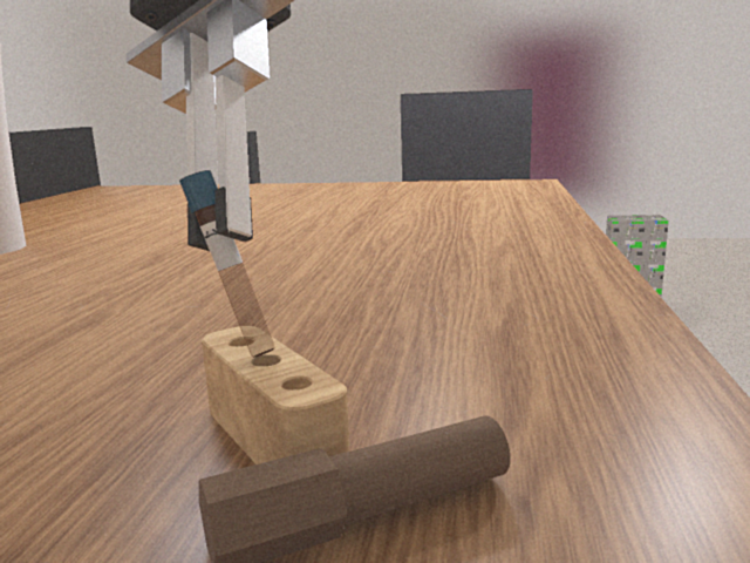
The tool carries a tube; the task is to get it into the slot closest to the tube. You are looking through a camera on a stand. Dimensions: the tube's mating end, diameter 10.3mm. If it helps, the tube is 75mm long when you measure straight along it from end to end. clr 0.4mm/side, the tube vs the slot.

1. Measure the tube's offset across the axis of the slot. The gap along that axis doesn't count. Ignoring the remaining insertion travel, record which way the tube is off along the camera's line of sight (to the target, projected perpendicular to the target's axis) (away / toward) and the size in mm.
Away, 3.0 mm

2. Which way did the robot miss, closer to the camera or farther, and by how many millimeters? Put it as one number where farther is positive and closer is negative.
+3.0 mm

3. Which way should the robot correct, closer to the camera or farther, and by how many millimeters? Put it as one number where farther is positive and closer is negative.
-3.0 mm

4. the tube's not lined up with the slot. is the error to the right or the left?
to the left

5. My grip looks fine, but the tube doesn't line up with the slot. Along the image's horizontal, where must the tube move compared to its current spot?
To the right of it.

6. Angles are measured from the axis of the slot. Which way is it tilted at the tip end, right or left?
right

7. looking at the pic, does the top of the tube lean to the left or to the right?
left

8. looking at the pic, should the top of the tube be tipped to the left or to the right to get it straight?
right

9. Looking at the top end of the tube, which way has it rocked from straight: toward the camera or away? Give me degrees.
Away from the camera, 14°

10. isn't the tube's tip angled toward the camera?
yes
